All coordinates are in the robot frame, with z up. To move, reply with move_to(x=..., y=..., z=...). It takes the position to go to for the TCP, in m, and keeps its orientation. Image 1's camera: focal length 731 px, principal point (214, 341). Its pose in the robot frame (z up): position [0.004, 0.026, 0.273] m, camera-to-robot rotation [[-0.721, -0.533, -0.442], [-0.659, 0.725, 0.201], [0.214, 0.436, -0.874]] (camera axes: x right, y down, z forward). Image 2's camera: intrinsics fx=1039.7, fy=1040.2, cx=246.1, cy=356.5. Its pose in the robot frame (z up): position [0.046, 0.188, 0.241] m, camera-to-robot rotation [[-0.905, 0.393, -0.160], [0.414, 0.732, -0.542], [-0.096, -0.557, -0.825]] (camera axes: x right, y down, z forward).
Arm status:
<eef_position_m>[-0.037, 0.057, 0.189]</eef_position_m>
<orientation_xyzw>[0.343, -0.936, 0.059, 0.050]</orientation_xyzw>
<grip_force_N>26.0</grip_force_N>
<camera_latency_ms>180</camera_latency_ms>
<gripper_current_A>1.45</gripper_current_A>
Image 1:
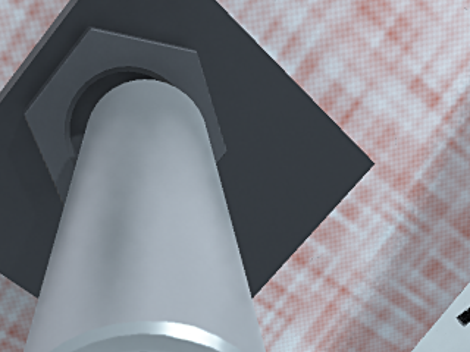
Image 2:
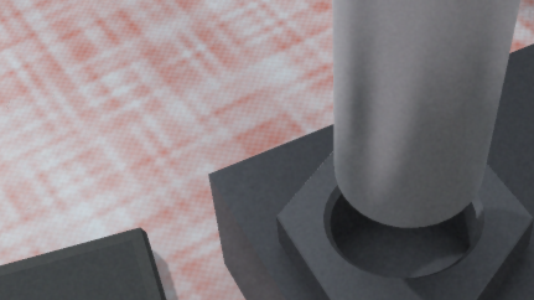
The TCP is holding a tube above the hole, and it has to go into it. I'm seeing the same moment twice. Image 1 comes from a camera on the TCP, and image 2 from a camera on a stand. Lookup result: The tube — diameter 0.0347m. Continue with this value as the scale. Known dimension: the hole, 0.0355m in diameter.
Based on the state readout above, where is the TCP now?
[-0.037, 0.057, 0.189]
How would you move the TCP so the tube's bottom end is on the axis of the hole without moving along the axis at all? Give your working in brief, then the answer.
Now at [-0.037, 0.057, 0.189]
Move by [0.002, 0.002, 0.000]
x: -0.037 + 0.002 = -0.035
y: 0.057 + 0.002 = 0.059
z: 0.189 + 0.000 = 0.189
So: move_to(x=-0.035, y=0.059, z=0.189)
